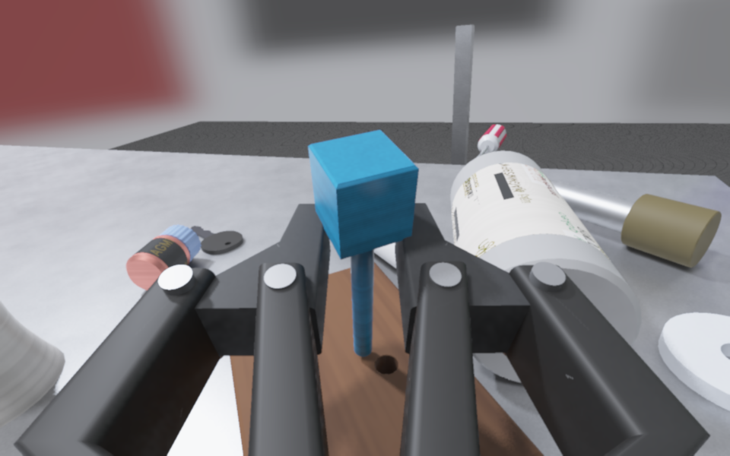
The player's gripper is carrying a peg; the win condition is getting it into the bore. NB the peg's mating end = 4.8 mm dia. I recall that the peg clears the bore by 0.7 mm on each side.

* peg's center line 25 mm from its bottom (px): (362, 286)
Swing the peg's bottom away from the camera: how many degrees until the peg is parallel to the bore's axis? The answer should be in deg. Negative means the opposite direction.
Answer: -14
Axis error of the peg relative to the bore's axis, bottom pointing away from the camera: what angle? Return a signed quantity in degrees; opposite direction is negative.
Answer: 14
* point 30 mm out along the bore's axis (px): (380, 265)
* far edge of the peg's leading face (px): (362, 340)
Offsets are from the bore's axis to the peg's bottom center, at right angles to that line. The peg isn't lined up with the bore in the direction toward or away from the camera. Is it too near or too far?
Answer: Too far
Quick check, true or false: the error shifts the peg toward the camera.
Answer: False
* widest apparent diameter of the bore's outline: 24 px
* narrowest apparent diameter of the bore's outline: 19 px
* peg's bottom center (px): (363, 348)
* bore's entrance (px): (386, 364)
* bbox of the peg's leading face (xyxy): [353, 340, 372, 356]
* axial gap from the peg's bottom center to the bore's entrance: 2.4 mm
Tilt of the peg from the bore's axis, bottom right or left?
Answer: left
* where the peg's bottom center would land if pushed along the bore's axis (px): (363, 355)
